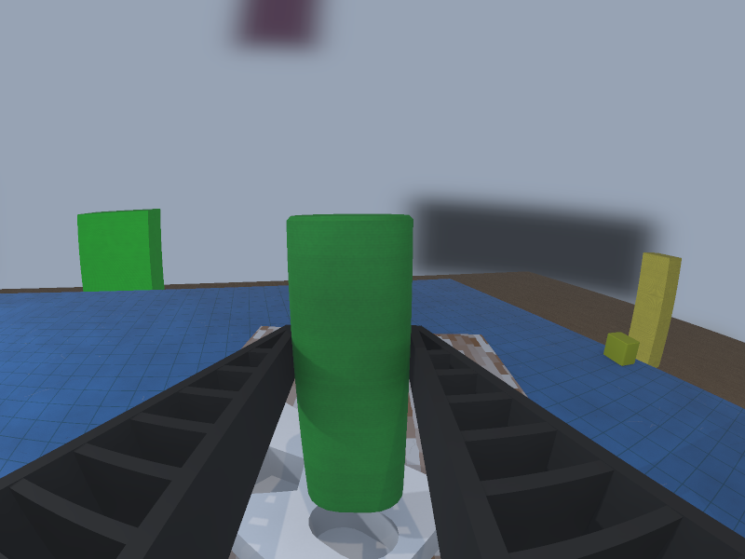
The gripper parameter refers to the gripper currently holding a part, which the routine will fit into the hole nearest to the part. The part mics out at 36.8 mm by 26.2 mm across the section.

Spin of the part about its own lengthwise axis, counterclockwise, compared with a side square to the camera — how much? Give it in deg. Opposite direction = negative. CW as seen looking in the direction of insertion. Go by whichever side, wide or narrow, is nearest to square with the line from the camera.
-4
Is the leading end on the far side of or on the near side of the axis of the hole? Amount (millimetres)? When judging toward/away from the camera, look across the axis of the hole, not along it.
far side, 5.1 mm
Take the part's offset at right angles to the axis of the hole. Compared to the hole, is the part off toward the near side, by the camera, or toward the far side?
Toward the far side, 5.1 mm.
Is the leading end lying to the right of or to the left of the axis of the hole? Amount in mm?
right, 0.8 mm
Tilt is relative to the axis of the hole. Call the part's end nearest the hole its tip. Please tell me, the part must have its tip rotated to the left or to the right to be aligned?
To the left.
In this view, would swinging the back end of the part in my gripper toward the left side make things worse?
Yes
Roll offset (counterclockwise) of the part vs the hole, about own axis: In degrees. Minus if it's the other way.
37
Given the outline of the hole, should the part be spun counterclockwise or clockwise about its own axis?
clockwise
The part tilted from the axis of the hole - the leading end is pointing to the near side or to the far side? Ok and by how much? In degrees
near side, 1°
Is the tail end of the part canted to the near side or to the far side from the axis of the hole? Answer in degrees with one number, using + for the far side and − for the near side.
1
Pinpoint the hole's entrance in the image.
(352, 527)
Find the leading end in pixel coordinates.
(355, 490)
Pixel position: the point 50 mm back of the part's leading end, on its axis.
(352, 381)
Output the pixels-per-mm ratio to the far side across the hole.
1.8
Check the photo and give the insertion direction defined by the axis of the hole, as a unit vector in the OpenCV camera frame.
[-0.04, 0.98, 0.20]
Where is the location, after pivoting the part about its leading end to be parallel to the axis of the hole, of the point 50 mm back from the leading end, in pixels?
(357, 382)
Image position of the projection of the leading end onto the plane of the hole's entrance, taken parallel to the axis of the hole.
(355, 518)
